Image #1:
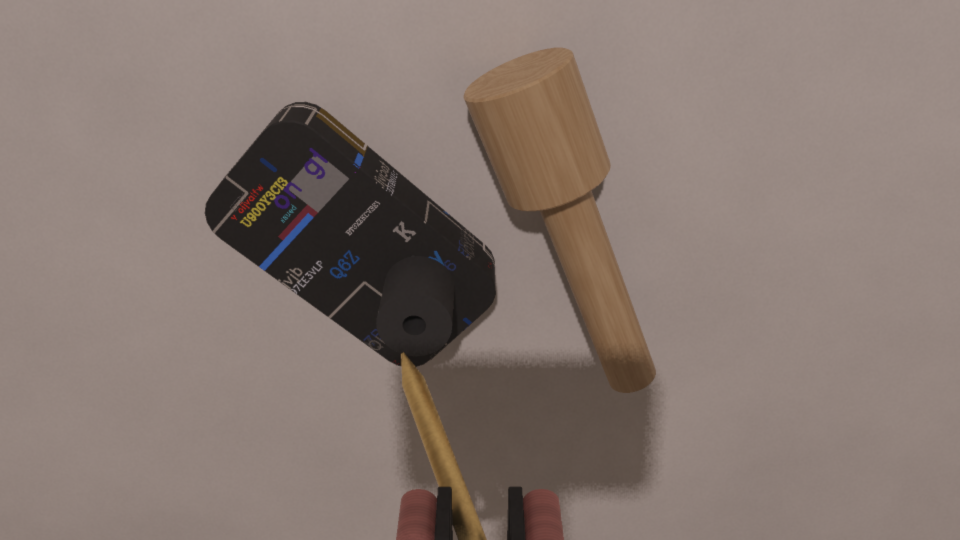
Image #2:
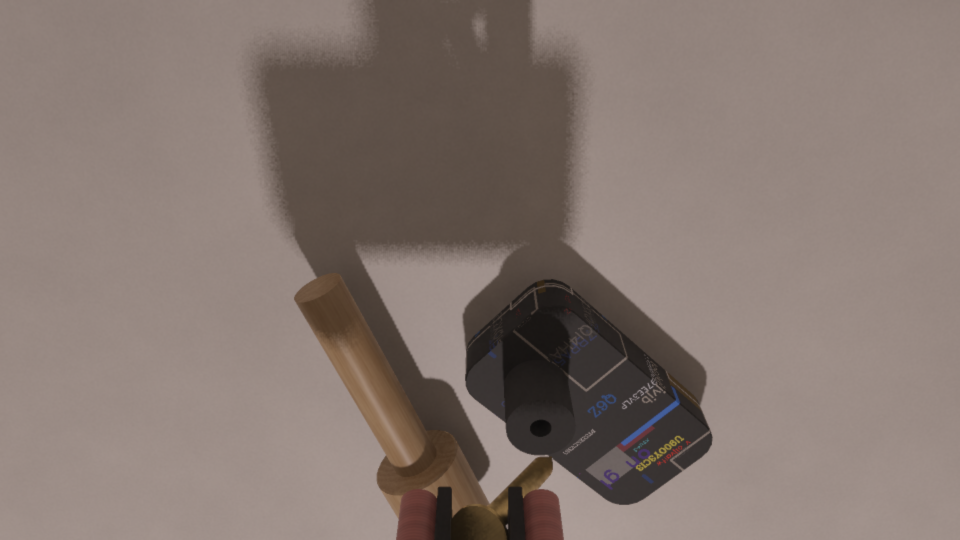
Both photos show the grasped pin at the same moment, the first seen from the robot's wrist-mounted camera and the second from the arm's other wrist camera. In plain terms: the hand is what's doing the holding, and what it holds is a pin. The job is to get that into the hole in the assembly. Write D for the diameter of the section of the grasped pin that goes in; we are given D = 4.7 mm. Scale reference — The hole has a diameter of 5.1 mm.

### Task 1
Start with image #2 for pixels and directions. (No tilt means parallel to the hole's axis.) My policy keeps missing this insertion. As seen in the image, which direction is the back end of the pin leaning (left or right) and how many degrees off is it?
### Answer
Left, 17.9 degrees

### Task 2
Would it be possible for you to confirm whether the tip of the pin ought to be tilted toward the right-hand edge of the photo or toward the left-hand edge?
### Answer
It ought to be tilted toward the left-hand edge.

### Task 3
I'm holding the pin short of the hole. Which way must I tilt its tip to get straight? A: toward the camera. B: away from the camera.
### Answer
A

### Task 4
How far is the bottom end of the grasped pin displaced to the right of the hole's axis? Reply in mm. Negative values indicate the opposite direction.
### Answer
1.6

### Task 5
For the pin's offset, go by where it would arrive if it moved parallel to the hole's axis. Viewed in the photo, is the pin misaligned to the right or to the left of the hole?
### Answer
Right
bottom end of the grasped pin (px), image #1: (402, 353)
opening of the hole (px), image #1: (414, 325)
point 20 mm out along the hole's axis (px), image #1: (406, 383)
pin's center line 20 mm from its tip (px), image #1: (434, 439)
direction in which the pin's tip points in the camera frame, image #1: [-0.36, -0.74, 0.57]
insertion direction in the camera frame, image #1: [0.00, -0.49, 0.87]
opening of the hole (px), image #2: (540, 428)
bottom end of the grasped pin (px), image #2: (551, 457)
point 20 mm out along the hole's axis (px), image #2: (547, 489)
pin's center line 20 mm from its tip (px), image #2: (523, 487)
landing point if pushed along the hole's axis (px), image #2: (547, 428)
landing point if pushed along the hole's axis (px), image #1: (407, 325)

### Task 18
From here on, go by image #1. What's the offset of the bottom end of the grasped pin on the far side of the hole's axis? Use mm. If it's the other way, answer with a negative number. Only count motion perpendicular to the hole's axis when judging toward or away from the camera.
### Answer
0.3
